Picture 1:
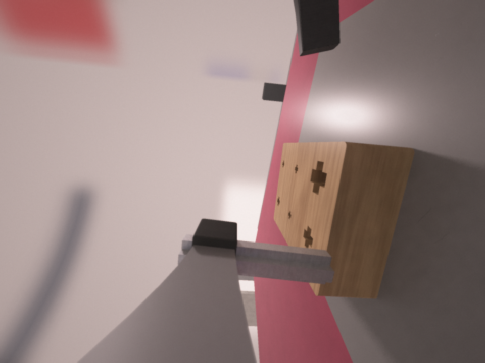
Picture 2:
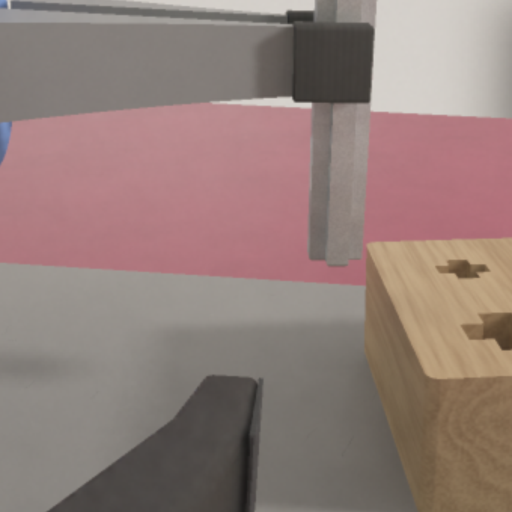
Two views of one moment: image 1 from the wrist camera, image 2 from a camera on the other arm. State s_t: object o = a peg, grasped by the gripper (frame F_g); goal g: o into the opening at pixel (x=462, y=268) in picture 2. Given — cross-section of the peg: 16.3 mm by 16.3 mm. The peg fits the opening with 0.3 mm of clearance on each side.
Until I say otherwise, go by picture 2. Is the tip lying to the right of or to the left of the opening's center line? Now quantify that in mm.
41 mm left
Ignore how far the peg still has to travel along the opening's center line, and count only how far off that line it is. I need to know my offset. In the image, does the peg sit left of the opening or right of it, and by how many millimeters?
Left of it, 41 mm
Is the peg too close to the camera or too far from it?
Too close
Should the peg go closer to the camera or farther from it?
Farther
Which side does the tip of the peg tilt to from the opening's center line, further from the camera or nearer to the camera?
Further
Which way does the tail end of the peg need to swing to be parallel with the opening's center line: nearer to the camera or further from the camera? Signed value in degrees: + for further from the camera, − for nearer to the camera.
2
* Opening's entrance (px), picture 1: (307, 237)
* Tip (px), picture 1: (326, 267)
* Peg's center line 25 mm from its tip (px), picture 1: (281, 262)
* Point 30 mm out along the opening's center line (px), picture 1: (269, 235)
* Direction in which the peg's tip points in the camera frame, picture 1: [0.99, 0.12, 0.03]
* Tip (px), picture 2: (334, 256)
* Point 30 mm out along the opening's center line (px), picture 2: (468, 178)
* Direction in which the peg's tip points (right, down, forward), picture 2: [-0.04, 0.92, 0.40]
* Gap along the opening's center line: 7 mm
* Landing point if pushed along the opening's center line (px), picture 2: (334, 278)
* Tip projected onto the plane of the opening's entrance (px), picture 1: (339, 267)
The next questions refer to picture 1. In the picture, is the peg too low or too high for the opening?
It's too low in the picture.
